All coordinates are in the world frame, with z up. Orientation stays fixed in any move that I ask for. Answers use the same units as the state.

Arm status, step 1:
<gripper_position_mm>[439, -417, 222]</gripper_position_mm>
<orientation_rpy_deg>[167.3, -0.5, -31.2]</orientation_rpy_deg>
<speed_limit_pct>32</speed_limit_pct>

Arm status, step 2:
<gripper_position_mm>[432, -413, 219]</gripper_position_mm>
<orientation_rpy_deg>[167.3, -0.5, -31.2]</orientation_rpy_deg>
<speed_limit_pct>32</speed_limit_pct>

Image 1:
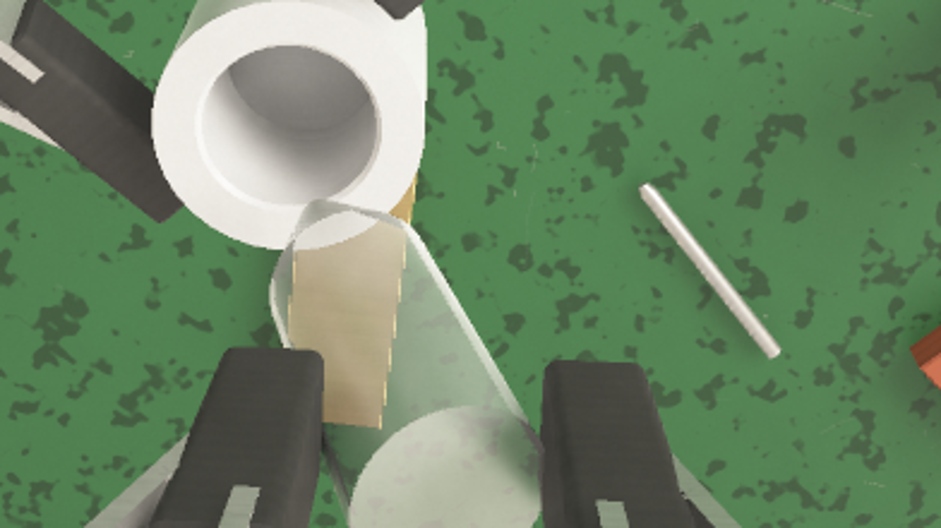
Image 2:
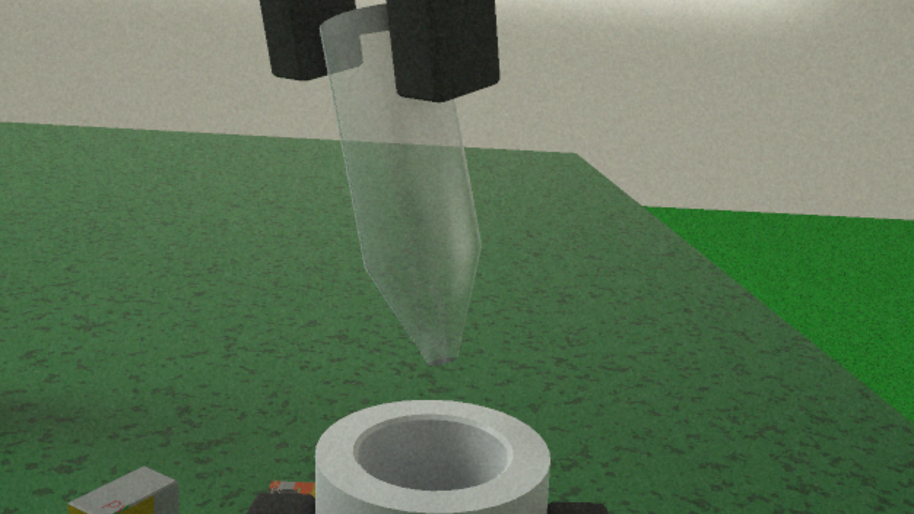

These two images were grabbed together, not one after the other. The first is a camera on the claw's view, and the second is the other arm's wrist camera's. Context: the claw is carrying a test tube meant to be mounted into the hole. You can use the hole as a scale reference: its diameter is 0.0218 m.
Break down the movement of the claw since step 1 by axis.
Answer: [-7, 4, -3]

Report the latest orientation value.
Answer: [167.3, -0.5, -31.2]

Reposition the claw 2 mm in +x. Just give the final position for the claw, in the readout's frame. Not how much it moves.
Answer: [434, -413, 219]
